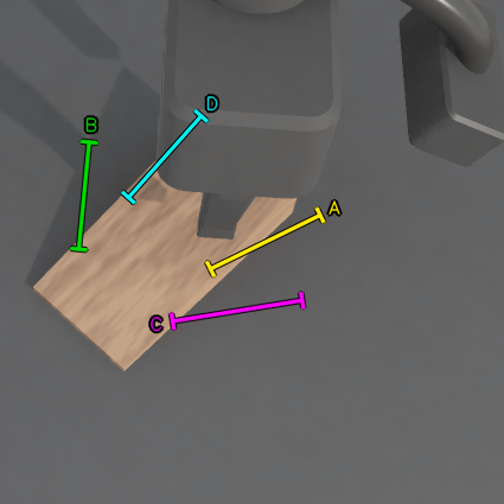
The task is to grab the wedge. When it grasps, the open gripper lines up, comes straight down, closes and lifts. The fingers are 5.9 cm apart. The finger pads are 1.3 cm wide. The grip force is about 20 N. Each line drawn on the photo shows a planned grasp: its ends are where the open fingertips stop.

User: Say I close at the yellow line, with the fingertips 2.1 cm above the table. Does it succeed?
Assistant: No
